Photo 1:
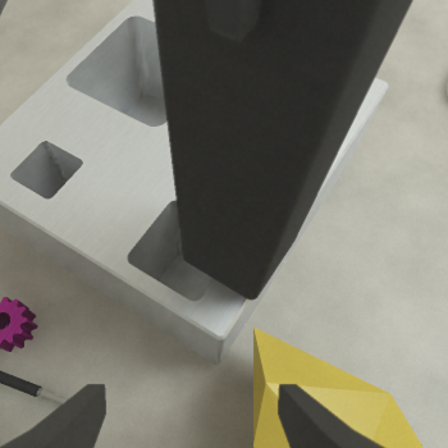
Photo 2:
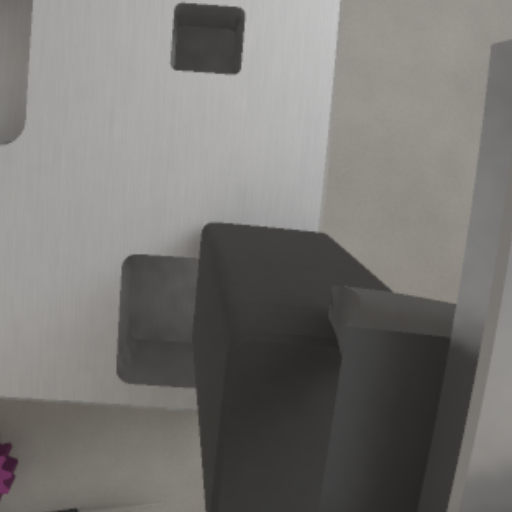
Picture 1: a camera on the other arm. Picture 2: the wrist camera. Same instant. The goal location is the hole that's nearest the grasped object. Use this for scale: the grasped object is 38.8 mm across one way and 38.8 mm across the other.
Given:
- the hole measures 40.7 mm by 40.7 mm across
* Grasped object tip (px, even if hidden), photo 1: (239, 248)
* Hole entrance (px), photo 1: (184, 247)
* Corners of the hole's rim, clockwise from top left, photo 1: (173, 197), (245, 236), (197, 304), (123, 259)
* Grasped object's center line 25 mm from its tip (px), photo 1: (245, 218)
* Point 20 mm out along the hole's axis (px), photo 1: (182, 223)
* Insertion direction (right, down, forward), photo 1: [0.03, 0.34, 0.94]
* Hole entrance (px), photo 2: (185, 323)
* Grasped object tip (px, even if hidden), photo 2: (261, 290)
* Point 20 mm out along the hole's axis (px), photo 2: (185, 340)
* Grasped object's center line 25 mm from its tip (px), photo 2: (270, 310)
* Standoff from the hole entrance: 1.7 mm
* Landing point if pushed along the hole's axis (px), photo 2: (260, 289)
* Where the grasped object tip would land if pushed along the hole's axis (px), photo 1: (238, 250)
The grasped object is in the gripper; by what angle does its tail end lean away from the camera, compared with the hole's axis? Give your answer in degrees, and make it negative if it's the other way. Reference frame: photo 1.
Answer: -1.6
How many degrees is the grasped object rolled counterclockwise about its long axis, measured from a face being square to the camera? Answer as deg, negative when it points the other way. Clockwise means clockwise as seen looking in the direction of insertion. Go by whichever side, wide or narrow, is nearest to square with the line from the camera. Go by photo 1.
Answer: -21.7
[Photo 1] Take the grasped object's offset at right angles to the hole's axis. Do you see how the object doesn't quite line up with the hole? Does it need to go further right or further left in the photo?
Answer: It needs to go further left.
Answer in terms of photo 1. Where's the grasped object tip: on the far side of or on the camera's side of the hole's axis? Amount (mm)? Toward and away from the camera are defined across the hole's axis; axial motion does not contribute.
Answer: 0.3 mm to the camera's side
